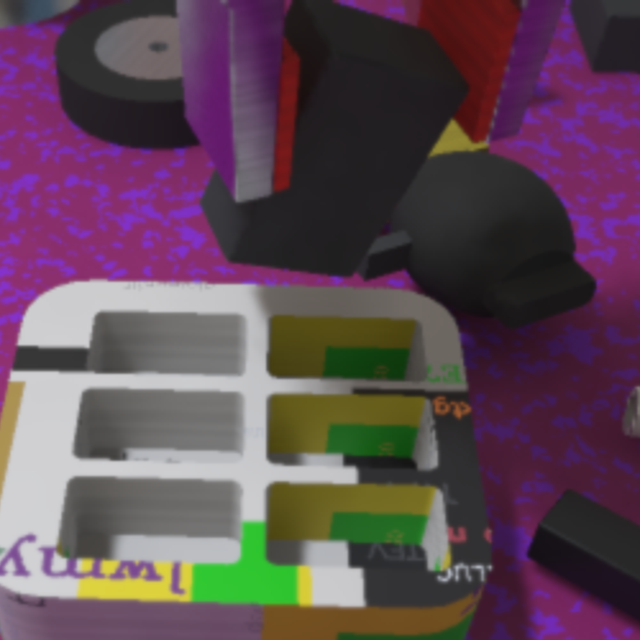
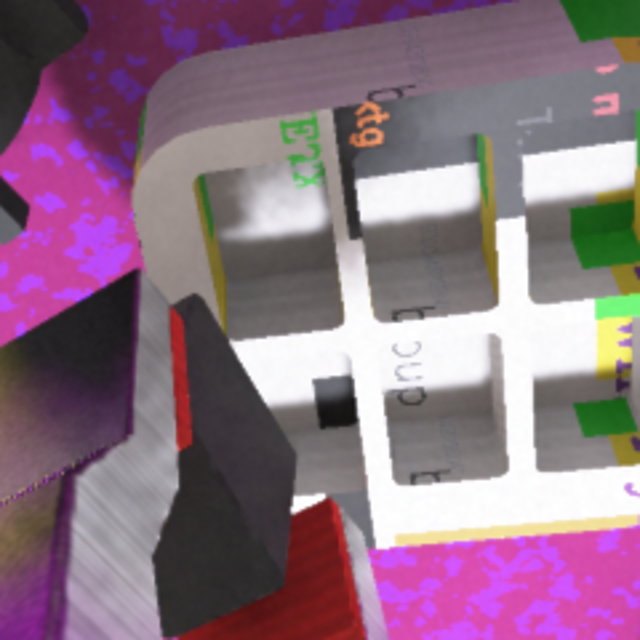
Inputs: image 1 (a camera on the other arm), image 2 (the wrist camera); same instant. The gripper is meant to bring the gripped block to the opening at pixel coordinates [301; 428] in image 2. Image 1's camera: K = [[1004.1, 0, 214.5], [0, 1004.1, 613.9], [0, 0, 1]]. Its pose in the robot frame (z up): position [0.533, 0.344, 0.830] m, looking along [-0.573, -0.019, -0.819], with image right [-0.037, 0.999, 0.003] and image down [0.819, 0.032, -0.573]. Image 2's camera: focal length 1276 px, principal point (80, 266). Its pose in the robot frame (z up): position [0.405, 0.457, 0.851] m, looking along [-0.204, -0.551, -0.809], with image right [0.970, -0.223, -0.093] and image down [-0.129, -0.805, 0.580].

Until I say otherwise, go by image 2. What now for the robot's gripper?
Tilt the gripped block's tail end 4° right and 23° farther from the camera, pivoting on its leading end. Turn it 22° clockwise, as seen from its tail end. Shift the gripped block 14 mm right and 16 mm farther from the camera. Then slide it straight in.
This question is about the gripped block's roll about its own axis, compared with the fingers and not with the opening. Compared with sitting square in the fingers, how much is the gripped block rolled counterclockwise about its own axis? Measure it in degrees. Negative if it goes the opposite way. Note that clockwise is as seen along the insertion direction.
-3
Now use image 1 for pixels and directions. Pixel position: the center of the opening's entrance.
(168, 342)
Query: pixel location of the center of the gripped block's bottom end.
(276, 242)
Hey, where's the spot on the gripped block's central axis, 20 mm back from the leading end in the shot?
(333, 137)
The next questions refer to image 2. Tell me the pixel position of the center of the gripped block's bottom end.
(199, 401)
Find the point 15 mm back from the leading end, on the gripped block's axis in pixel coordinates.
(185, 442)
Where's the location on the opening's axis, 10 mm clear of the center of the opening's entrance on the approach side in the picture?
(305, 478)
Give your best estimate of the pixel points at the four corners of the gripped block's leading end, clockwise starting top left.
(104, 345), (197, 294), (296, 458), (201, 505)
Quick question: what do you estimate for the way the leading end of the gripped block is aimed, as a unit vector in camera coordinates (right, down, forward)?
[0.20, -0.22, 0.96]
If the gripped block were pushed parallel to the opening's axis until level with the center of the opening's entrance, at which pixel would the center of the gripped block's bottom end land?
(201, 340)
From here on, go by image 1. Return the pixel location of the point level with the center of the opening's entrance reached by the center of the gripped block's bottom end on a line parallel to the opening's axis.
(272, 303)
